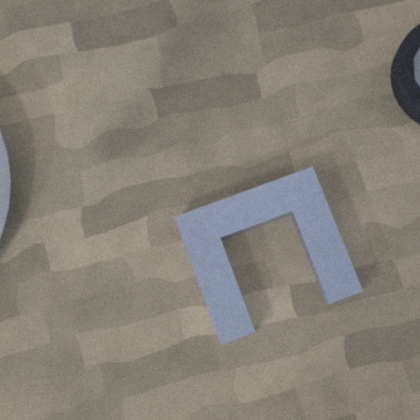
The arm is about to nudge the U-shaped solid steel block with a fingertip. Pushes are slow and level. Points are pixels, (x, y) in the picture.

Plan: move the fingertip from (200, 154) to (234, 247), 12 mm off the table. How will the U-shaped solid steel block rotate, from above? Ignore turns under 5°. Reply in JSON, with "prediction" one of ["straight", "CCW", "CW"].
{"prediction": "CCW"}
